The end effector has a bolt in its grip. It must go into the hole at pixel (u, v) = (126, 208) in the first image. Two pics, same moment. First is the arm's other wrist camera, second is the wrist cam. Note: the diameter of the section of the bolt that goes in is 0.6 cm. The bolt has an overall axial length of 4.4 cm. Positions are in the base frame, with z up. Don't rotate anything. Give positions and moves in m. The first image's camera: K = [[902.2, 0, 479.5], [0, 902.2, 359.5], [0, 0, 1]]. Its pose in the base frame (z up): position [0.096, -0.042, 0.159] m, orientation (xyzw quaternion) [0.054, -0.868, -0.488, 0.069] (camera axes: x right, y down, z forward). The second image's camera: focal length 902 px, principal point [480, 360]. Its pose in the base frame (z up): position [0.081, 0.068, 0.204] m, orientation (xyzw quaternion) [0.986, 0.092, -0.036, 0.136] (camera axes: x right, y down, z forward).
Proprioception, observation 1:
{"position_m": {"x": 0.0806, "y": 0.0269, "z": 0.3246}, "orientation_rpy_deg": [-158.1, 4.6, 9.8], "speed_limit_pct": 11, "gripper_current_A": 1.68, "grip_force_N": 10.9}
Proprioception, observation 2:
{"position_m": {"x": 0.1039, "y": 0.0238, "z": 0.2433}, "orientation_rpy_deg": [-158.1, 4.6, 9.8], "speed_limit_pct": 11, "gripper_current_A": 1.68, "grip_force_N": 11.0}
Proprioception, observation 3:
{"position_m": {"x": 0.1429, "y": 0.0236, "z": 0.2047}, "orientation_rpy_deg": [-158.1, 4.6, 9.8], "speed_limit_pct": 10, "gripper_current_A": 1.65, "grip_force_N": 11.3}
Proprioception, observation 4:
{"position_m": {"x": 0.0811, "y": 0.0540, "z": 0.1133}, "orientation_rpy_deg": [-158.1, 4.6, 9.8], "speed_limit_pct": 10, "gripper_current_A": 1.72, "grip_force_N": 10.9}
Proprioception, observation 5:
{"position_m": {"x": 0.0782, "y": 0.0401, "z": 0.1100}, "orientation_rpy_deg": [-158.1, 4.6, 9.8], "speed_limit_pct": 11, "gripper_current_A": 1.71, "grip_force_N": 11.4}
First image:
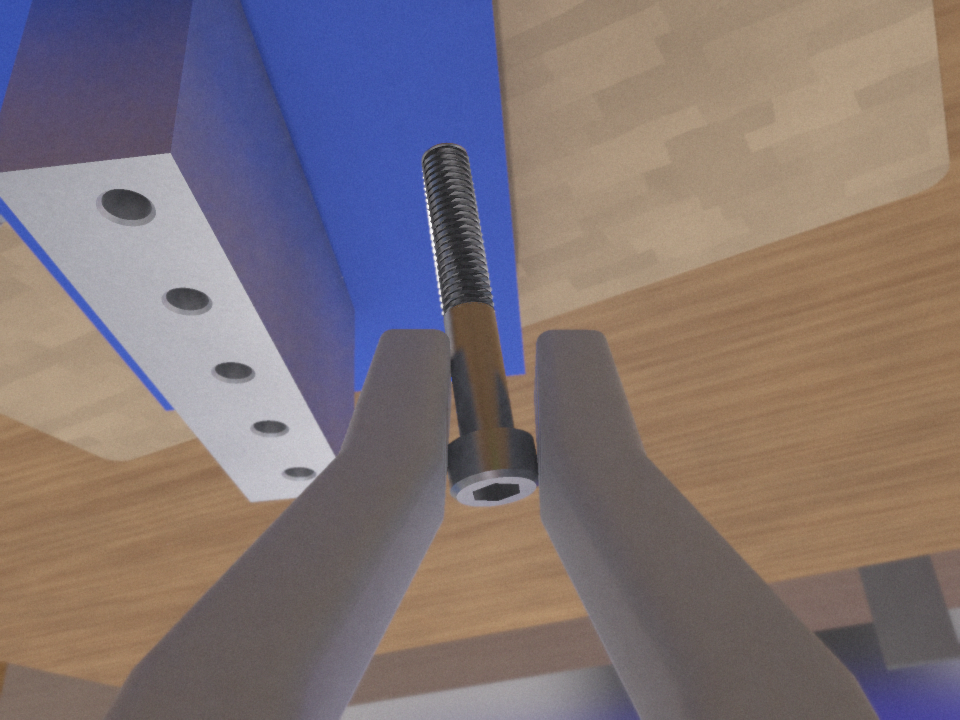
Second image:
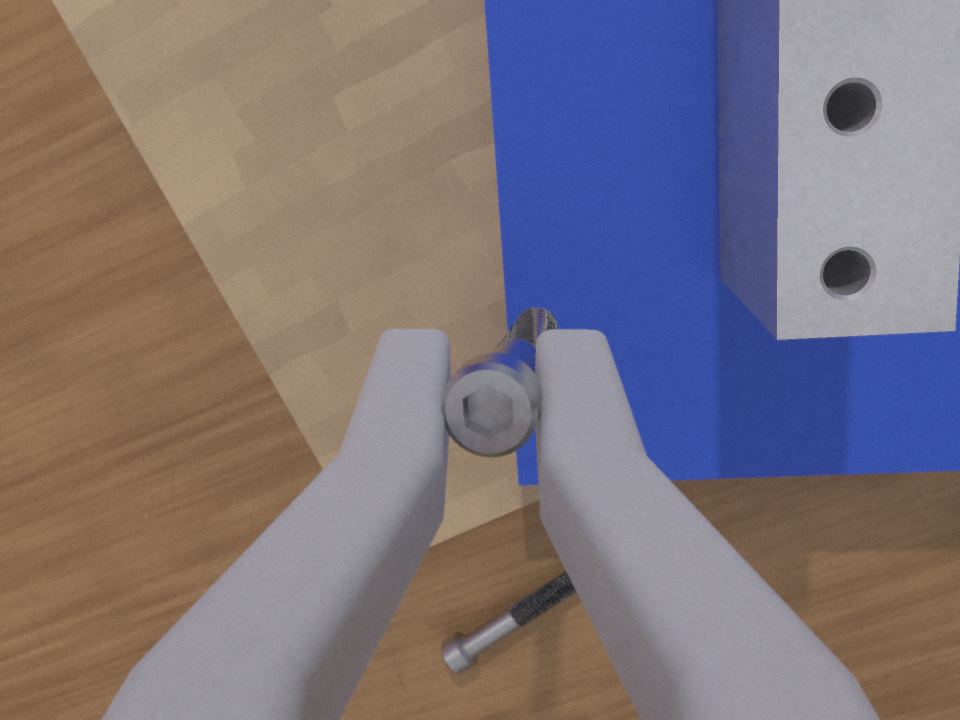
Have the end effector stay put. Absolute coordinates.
{"x": 0.0782, "y": 0.0401, "z": 0.1100}
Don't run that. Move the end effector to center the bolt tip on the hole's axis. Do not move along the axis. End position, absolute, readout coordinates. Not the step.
{"x": 0.1182, "y": 0.0551, "z": 0.1100}
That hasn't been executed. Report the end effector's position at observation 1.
{"x": 0.0806, "y": 0.0269, "z": 0.3246}
